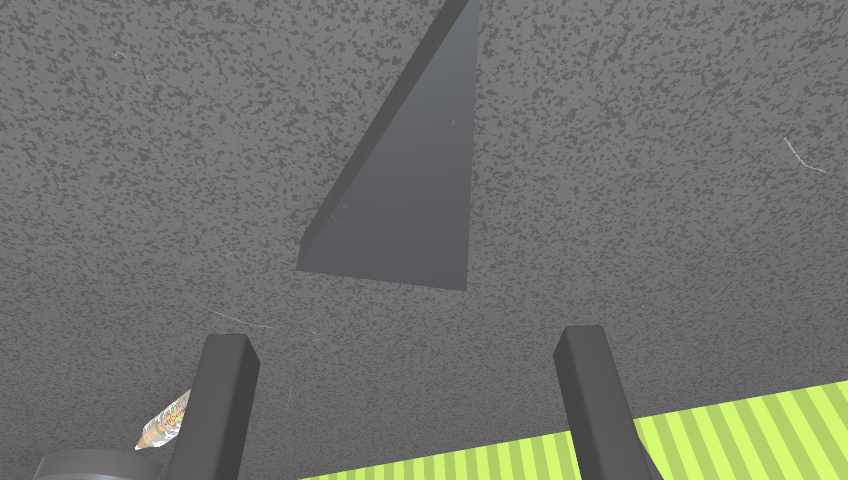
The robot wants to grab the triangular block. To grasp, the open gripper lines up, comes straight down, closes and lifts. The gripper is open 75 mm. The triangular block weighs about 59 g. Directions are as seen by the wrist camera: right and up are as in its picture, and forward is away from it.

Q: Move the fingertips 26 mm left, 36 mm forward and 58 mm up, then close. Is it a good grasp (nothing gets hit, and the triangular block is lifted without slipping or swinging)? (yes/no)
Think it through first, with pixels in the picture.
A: Open fingertips: (211, 143) and (446, 140)
Their height above the table: 4 mm
Way in: a finger hits the triangular block at (450, 180).
Answer: no

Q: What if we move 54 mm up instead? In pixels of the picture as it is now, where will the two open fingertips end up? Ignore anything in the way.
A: (255, 130) and (557, 127)
